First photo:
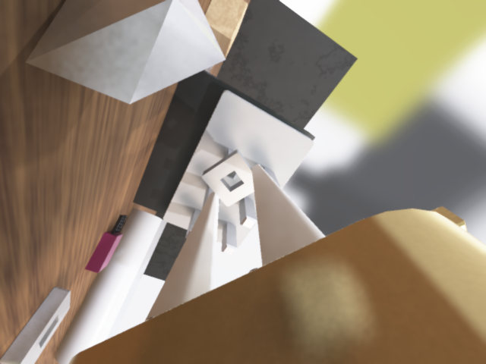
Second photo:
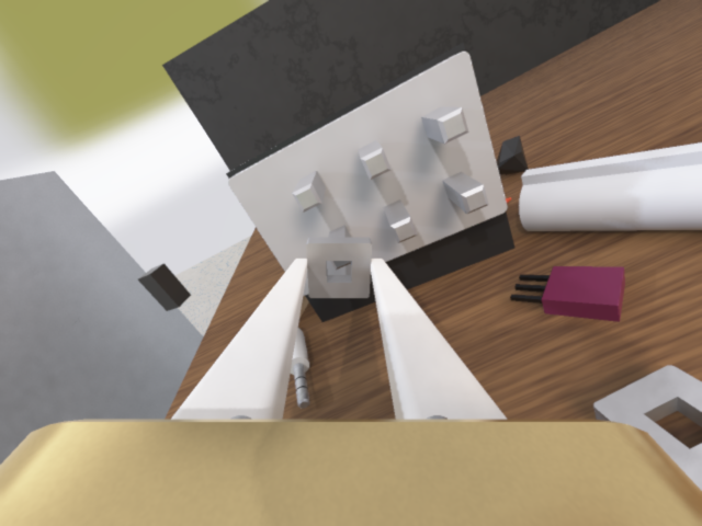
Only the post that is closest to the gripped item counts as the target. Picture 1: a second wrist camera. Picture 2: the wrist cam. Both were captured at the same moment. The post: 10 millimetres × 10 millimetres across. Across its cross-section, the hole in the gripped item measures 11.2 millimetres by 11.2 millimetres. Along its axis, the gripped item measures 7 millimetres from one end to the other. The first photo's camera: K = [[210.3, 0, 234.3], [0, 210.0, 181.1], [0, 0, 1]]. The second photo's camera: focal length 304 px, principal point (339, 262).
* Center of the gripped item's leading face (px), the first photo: (232, 176)
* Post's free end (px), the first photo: (231, 172)
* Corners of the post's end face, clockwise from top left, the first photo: (229, 165), (238, 170), (233, 178), (224, 174)
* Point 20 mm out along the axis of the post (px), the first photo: (231, 186)
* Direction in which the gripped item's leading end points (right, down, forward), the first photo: [0.00, -0.47, 0.88]
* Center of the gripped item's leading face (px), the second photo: (339, 264)
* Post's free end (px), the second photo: (340, 259)
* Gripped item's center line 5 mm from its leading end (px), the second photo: (339, 269)
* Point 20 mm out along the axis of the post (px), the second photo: (339, 280)
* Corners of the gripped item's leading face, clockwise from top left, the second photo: (307, 236), (370, 236), (367, 289), (310, 289)
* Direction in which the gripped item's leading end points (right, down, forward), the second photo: [0.00, -0.47, 0.88]
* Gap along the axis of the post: 6.4 mm
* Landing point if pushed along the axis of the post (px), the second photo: (339, 258)
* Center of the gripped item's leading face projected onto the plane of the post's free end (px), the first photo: (232, 172)
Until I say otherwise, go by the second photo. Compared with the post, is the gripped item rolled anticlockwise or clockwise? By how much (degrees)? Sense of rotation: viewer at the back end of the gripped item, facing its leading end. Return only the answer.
26° clockwise
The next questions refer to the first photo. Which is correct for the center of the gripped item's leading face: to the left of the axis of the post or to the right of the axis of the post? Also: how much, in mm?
0.7 mm right
